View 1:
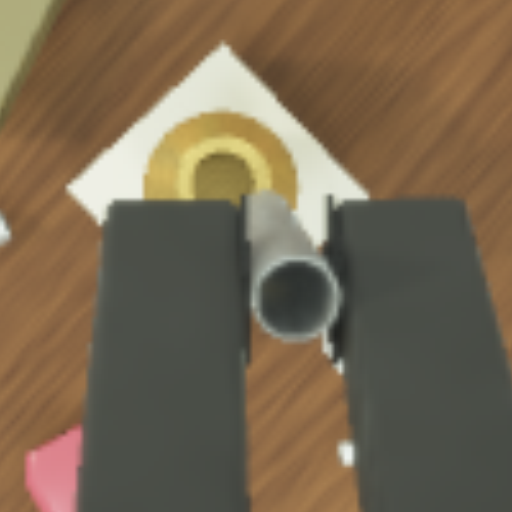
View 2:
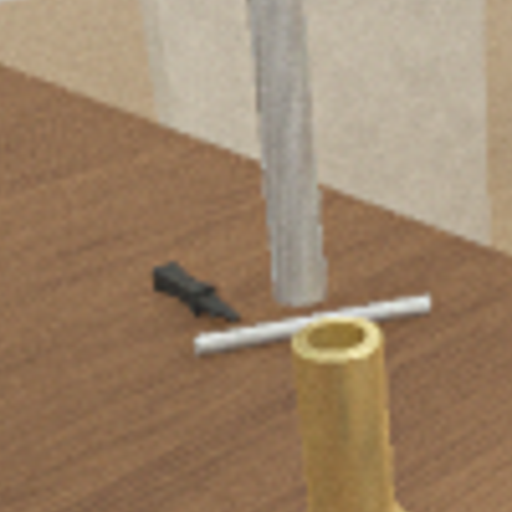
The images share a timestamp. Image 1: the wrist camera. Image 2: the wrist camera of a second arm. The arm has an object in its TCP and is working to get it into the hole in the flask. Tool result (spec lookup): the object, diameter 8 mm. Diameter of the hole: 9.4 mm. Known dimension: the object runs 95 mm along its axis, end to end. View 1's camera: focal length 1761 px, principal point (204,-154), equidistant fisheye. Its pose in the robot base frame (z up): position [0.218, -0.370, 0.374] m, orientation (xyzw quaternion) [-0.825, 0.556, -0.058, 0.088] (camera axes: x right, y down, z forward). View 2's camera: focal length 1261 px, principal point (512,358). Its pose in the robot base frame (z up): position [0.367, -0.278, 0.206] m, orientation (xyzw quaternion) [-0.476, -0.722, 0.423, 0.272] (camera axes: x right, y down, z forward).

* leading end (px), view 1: (265,217)
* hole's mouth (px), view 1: (222,183)
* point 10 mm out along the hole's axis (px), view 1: (223,181)
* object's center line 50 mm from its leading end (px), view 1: (277,250)
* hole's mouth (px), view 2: (336,336)
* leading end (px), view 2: (300,295)
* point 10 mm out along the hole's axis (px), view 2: (331,277)
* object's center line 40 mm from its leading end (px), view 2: (278,33)
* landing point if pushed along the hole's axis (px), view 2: (303,320)
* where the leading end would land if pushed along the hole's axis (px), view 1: (264,217)
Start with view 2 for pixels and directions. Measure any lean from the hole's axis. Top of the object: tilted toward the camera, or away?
Away
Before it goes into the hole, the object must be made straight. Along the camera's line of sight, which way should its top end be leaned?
Toward the camera
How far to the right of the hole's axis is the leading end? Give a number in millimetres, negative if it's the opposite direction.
-4.9
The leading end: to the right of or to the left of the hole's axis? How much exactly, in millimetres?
left, 4.9 mm
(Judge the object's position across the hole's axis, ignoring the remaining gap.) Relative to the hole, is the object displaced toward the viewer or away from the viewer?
Away from the viewer
